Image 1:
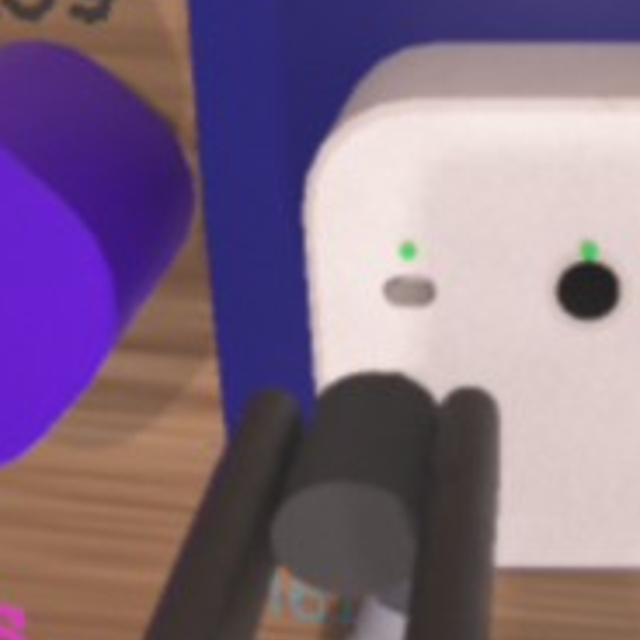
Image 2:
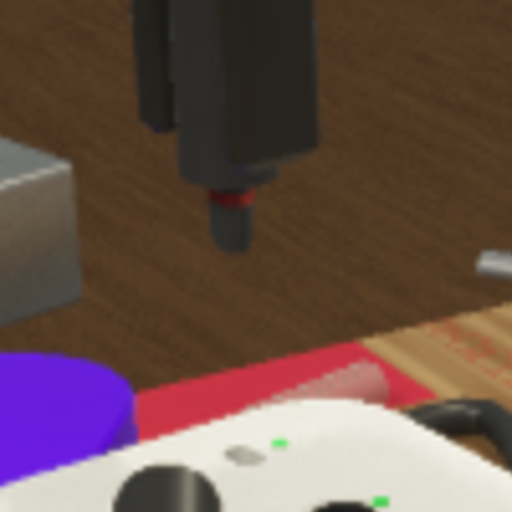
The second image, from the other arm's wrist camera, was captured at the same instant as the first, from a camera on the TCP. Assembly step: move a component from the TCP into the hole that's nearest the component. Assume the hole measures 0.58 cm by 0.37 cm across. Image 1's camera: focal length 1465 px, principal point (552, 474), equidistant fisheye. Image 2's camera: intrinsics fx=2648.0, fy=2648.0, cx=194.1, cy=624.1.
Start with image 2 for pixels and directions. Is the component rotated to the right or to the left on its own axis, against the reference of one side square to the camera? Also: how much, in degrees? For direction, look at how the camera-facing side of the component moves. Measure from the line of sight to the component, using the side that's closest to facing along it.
Can't tell exactly from this view: probably between 24° right and 69° right. I'd look again from closer, or from another side.
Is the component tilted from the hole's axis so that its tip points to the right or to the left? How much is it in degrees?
0°
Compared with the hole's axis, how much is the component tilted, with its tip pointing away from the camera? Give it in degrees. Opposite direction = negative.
0
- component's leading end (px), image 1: (386, 382)
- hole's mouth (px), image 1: (409, 291)
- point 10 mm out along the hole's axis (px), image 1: (400, 326)
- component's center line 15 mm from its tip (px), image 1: (367, 457)
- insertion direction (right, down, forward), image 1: [0.00, -0.47, 0.89]
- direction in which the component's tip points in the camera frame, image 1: [0.00, -0.47, 0.89]
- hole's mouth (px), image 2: (244, 456)
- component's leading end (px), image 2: (232, 248)
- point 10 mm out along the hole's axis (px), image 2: (239, 370)
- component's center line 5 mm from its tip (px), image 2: (230, 202)
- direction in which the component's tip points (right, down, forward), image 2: [0.06, 0.88, 0.47]
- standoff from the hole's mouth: 2.4 cm
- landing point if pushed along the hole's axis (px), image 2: (244, 456)
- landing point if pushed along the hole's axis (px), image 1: (409, 291)
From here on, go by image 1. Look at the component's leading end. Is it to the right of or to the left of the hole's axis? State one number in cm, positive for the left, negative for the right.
0.0
